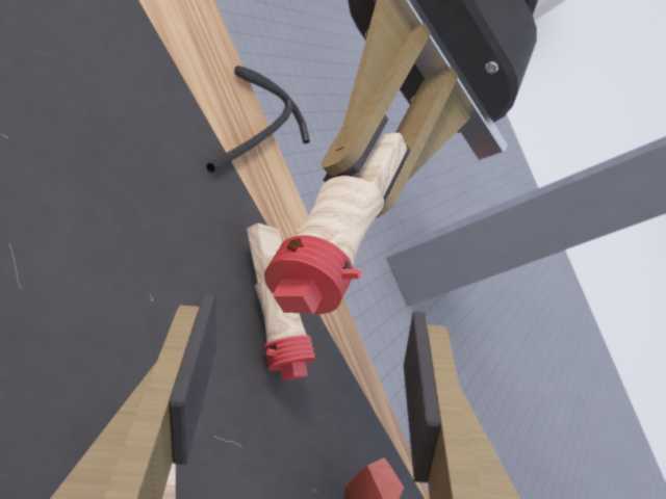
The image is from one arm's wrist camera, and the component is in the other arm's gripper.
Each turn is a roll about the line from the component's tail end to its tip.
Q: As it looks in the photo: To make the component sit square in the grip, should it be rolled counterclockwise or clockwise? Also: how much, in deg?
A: counterclockwise, 15°
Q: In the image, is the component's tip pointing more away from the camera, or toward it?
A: toward
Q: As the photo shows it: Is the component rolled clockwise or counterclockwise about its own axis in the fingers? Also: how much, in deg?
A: clockwise, 15°
